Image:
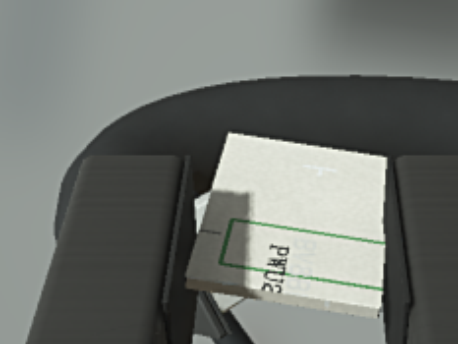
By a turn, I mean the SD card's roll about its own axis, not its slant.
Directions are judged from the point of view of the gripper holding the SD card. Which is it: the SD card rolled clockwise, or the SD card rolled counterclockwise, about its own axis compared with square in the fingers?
Clockwise

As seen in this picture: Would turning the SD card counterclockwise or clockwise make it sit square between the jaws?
Counterclockwise
